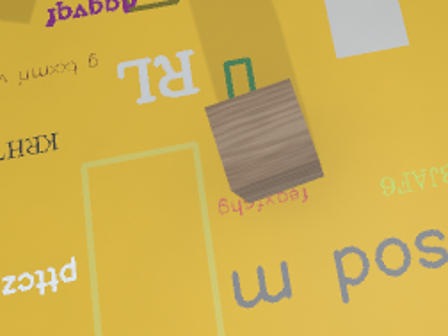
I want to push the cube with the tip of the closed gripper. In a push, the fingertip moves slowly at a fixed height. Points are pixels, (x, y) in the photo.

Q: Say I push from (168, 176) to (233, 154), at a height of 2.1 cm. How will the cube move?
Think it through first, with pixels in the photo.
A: In the photo, it goes mostly right.
The center of mass is at (268, 144). Projected to the push's height, it's at (265, 139).
The push's line passes through the center of mass.
Pushing right, through the center of mass, slides it with almost no turn.
Answer: It slides along with almost no turn.
